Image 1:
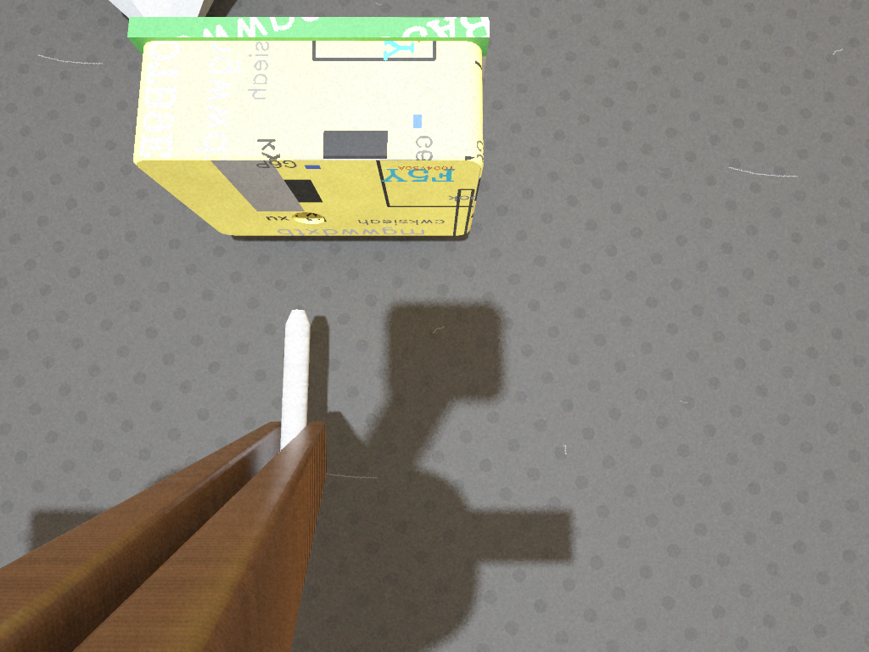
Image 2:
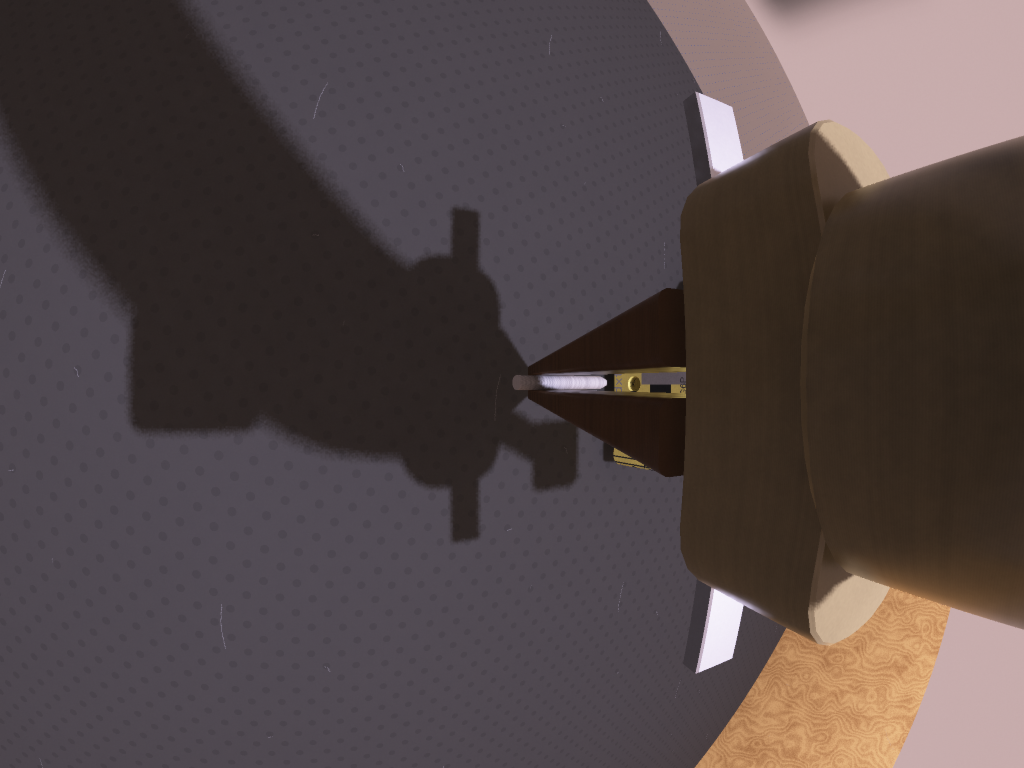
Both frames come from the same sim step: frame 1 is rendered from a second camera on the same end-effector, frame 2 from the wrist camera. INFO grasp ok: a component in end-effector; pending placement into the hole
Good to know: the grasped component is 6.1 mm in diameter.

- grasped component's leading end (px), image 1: (298, 310)
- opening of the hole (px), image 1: (308, 218)
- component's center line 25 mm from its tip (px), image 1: (294, 411)
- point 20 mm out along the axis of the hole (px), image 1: (305, 292)
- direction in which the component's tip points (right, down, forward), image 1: [0.00, -0.99, 0.14]
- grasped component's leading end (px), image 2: (604, 382)
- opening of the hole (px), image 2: (634, 384)
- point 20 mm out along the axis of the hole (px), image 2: (607, 384)
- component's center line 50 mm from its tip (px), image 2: (517, 382)
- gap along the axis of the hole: 25.5 mm
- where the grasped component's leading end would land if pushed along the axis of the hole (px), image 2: (639, 382)
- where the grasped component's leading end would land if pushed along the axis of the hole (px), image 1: (302, 213)
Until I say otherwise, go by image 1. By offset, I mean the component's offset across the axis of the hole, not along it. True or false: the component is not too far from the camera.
True
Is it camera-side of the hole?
Yes.
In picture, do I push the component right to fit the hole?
Yes
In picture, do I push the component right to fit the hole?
Yes
